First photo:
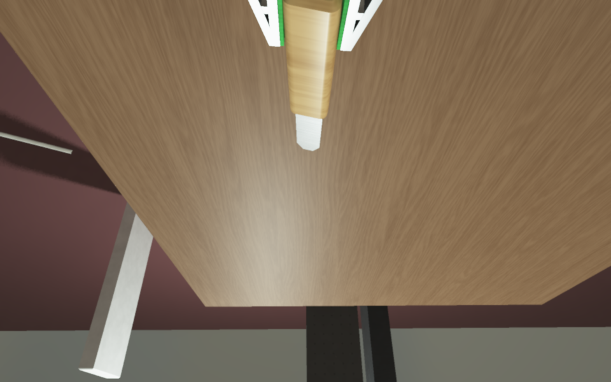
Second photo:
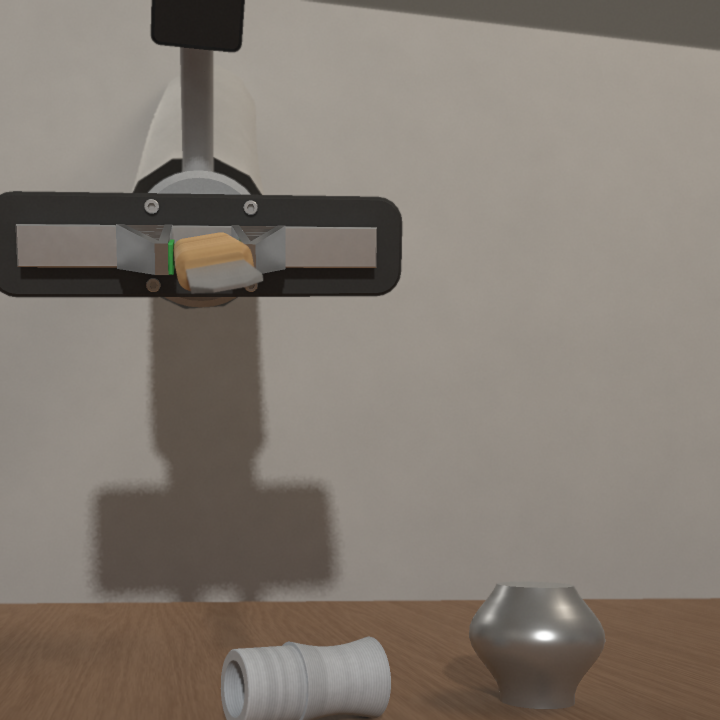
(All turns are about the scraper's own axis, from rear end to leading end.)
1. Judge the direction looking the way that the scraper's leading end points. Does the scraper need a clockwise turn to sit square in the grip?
No

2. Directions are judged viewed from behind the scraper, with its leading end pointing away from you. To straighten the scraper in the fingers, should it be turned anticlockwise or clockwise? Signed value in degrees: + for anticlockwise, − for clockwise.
10

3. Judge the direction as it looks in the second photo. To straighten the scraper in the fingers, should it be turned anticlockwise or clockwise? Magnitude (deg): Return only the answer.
Clockwise, 10°

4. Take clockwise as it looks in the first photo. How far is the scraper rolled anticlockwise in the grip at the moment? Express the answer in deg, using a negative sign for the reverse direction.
-10

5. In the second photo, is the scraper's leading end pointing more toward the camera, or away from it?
Toward
